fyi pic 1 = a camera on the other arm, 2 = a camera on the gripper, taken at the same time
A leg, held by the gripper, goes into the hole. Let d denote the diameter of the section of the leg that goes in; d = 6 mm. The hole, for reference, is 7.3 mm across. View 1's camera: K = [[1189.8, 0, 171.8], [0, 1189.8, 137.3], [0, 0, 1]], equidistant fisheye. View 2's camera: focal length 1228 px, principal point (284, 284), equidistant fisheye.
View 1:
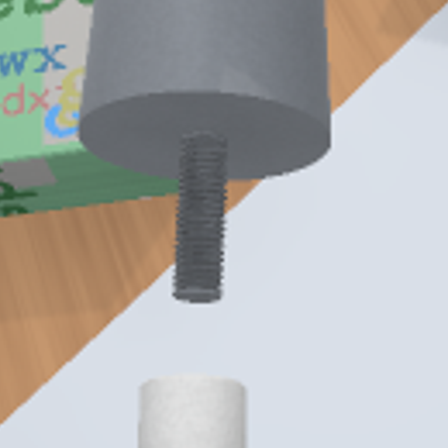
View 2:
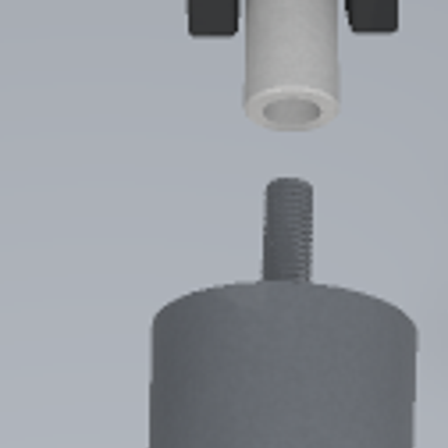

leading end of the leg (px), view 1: (197, 297)
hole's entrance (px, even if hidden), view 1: (193, 386)
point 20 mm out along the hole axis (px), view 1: (195, 221)
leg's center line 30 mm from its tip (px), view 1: (207, 61)
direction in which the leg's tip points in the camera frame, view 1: [-0.05, 0.93, -0.35]
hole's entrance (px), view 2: (291, 112)
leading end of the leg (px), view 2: (289, 188)
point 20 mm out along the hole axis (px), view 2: (292, 260)
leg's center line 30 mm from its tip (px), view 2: (281, 422)
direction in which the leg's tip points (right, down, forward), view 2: [0.03, -0.91, 0.41]
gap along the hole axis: 11 mm
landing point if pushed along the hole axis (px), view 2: (289, 112)
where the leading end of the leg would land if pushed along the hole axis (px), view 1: (196, 385)

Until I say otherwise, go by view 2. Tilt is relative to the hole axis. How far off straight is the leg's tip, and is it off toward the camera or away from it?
5°, away from the camera

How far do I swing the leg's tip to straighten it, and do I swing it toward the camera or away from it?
5°, toward the camera

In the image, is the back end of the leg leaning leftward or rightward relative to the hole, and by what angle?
Leftward, 2°

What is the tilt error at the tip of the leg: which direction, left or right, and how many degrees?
Right, 2°
